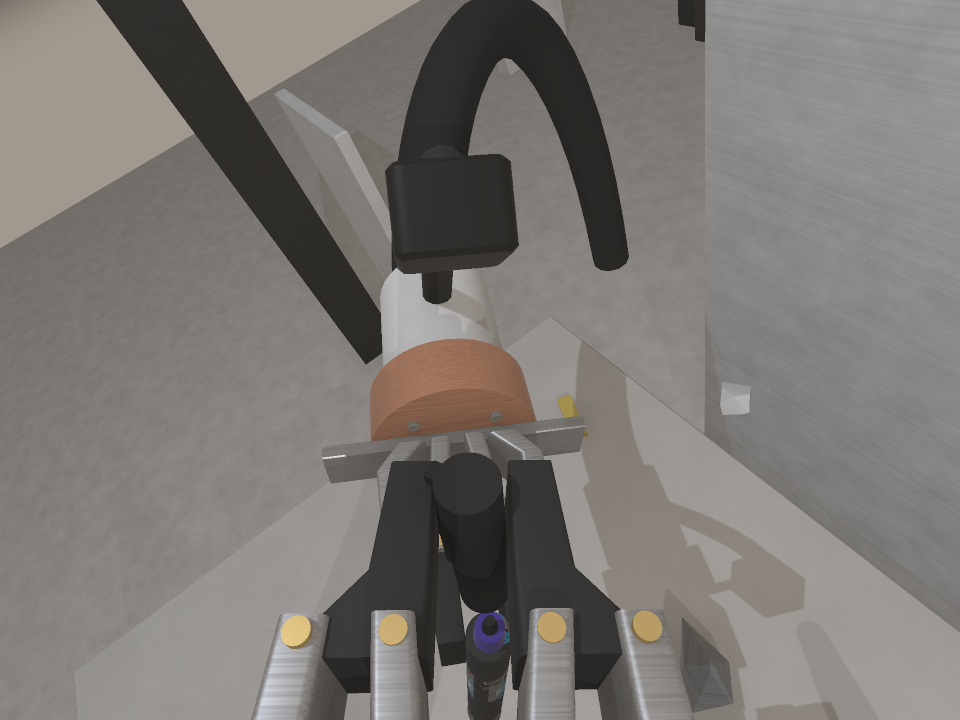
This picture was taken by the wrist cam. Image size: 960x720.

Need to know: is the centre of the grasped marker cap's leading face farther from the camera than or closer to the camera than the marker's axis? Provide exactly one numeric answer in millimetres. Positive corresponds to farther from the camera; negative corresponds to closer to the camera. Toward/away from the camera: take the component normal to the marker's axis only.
1.1

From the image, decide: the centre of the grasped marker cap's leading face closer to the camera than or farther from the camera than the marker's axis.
Farther

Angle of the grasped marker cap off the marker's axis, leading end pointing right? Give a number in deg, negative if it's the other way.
4

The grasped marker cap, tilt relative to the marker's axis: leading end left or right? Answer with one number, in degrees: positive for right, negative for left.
4

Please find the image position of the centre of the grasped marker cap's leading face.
x=484, y=587

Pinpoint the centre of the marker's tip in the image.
x=490, y=620

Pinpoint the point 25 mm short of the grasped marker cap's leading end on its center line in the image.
x=477, y=545

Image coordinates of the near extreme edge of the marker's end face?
x=490, y=625

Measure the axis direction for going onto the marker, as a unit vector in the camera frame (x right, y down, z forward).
[-0.01, 0.68, 0.74]

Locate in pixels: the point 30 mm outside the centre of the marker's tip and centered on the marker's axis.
x=492, y=579

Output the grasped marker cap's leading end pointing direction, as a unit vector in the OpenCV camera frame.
[0.07, 0.67, 0.74]

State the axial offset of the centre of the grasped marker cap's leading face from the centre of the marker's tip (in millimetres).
21.5

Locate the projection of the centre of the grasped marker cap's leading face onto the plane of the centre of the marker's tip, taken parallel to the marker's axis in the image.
x=483, y=615
